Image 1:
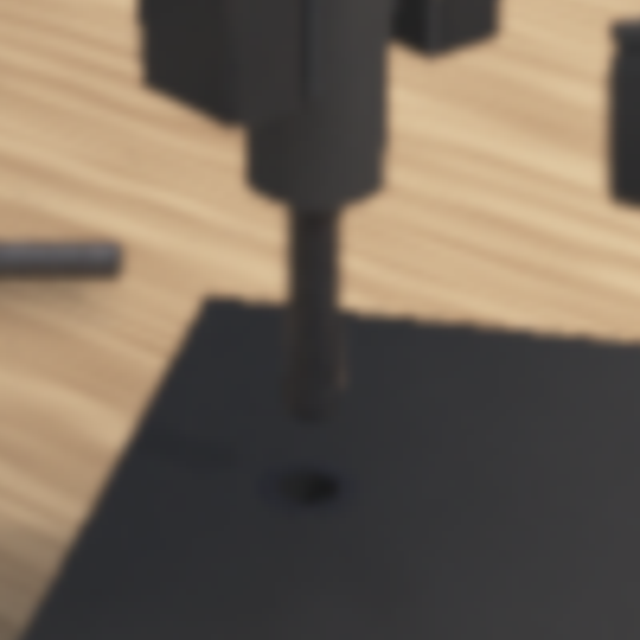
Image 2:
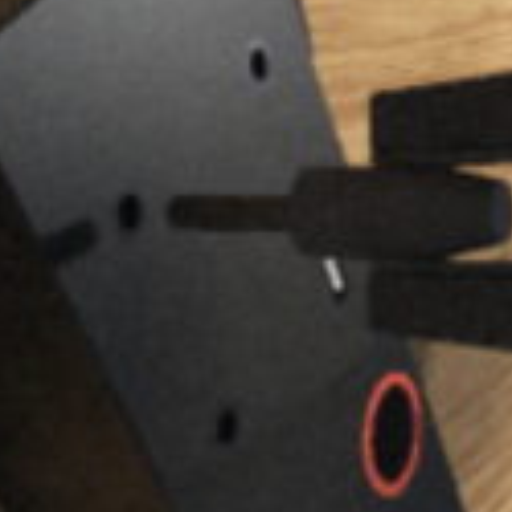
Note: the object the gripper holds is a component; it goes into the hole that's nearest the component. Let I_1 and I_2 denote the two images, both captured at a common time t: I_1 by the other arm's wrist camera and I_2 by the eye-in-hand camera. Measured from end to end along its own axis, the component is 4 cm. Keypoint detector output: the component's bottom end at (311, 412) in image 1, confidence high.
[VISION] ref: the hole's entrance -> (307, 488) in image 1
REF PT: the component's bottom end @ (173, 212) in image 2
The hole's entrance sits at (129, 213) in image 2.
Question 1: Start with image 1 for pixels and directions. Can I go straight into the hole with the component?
Yes. It's lined up and straight, so guide it straight in.
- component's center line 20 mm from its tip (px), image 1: (315, 151)
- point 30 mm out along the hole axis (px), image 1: (312, 96)
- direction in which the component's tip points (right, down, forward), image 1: [-0.02, 0.94, 0.34]
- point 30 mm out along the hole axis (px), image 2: (358, 212)
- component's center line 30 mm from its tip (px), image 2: (414, 212)
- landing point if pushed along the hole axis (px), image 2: (130, 213)
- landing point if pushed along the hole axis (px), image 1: (310, 489)

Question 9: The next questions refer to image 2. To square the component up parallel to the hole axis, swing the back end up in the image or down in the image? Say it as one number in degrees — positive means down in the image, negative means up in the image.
-0.1
